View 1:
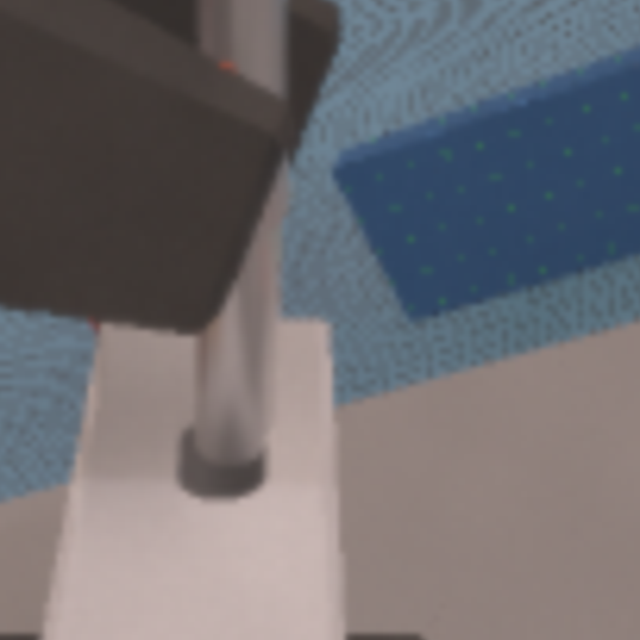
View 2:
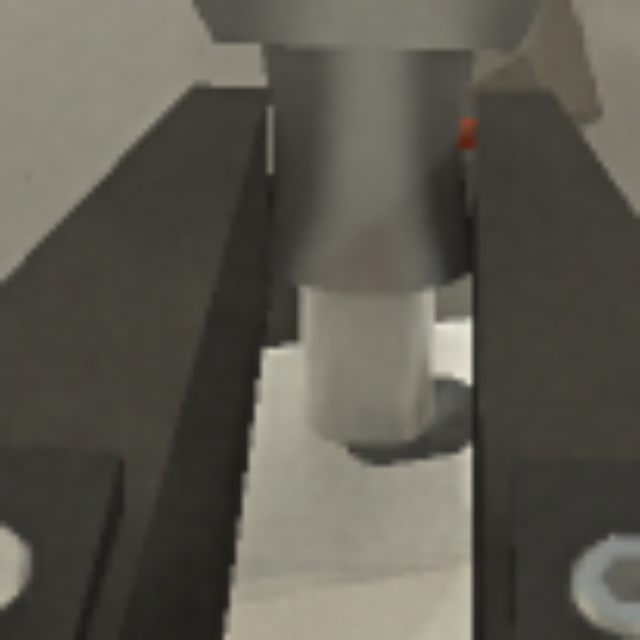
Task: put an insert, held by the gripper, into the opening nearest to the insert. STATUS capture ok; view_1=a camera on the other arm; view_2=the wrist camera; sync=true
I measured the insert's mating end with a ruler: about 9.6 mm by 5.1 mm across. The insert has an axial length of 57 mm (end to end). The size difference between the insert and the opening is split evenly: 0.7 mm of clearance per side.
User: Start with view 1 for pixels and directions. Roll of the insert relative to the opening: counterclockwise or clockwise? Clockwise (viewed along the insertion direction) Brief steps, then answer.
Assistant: Across its tip, its midline runs from (204, 426) to (268, 435)
Matched to the opening, that would run from (203, 430) to (269, 431)
So it's rolled about 11° clockwise
=> clockwise
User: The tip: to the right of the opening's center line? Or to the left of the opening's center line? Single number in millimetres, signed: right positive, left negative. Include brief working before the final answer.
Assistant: Tip at (236, 431), opening at (222, 457)
Gap along the axis ≈ 0.2 mm
Pushed straight in, it lands at (236, 433)
Its miss has a component of 14.1 px right
Scale that way ≈ 13.6 px/mm
Offset = 14.1 / 13.6 = 1.0 mm
=> +1.0
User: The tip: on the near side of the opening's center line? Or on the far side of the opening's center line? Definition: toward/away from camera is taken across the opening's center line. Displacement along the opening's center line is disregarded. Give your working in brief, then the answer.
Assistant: View 1: tip at (236, 431), opening at (222, 457)
View 2: tip at (367, 413), opening at (411, 419)
Let g be the gap along the axis, d the offset away from view 1's camera, and s the offset to the right in view 1
s ≈ 1.0 mm
In view 1 it looks 1.9 mm out along the axis: 0.84 g + 0.55 d = 1.9
In view 2 it looks -3.3 mm across the axis (right is positive): -0.98 d - 0.21 s = -3.3
Solving: g = 0.2 mm, d = 3.2 mm
=> far side
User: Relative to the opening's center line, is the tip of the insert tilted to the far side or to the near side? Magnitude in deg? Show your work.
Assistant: Tip at (236, 431)
30 mm back along its center line: (242, 59)
If it were straight, that would be at (232, 57)
The difference has a component of 2.3 px to the near side
At about 5.17 px/mm, that's 2.3 / 5.17 = 0.4 mm
Its tail end leans asin(0.4 / 30) = 1° that way, so its tip points to the far side
=> far side, 1°
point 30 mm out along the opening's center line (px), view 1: (216, 77)
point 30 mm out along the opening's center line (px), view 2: (413, 160)
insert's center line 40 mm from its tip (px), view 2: (368, 37)
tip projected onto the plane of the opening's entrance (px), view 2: (367, 414)
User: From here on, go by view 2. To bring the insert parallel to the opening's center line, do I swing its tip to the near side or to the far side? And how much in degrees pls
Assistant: far side, 2°
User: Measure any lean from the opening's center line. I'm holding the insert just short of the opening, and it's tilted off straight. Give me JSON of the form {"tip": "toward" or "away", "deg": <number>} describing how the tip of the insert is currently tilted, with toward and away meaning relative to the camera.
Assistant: {"tip": "toward", "deg": 2}
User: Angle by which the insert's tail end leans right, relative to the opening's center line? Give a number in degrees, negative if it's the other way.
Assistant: +1
